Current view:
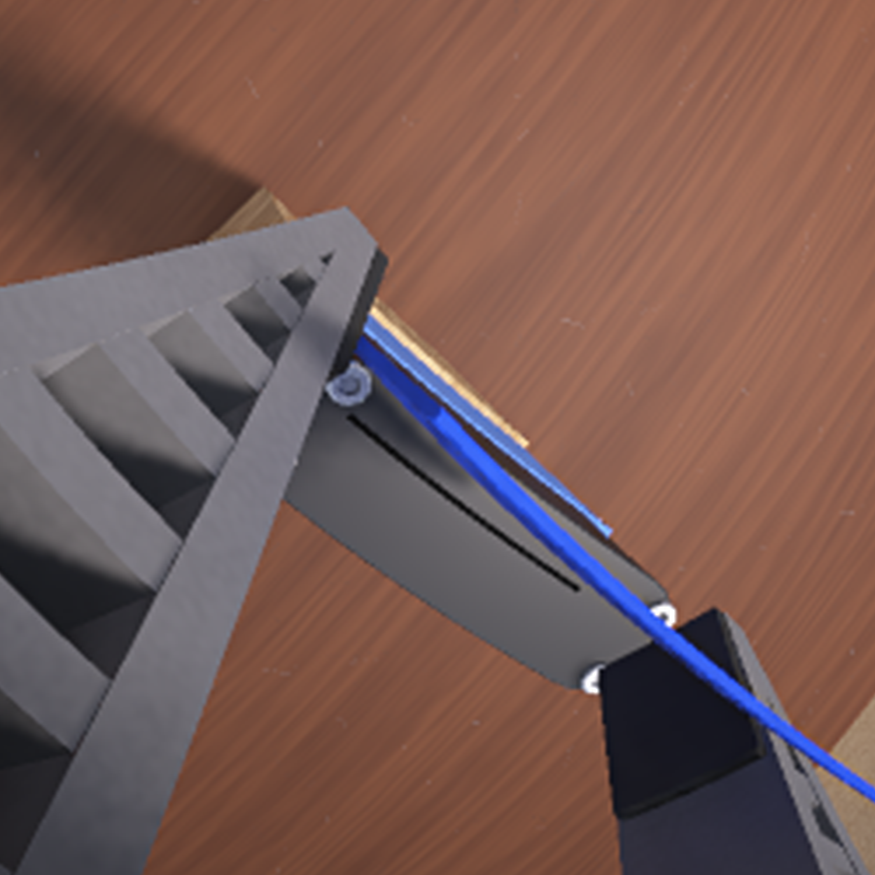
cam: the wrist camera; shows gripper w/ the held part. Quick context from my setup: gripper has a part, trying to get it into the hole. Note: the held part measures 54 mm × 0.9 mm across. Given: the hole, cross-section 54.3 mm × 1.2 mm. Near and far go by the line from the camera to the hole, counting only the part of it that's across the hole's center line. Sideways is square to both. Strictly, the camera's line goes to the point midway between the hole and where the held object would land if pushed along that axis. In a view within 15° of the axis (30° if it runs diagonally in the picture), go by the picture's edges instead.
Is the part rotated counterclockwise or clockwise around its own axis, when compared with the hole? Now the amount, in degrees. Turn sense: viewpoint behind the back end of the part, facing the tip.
6° clockwise
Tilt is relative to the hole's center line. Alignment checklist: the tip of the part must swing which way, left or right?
right
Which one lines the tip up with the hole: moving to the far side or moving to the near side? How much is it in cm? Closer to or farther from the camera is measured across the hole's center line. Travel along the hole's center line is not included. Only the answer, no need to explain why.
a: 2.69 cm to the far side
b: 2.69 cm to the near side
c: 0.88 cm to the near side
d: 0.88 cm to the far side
a
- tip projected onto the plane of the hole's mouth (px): (391, 385)
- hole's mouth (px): (471, 513)
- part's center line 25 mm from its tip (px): (446, 443)
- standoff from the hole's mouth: 0.62 cm
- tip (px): (400, 397)
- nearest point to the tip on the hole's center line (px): (483, 529)
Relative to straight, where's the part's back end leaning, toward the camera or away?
It's leaning toward the camera.
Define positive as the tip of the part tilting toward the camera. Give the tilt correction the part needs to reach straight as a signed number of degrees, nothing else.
4
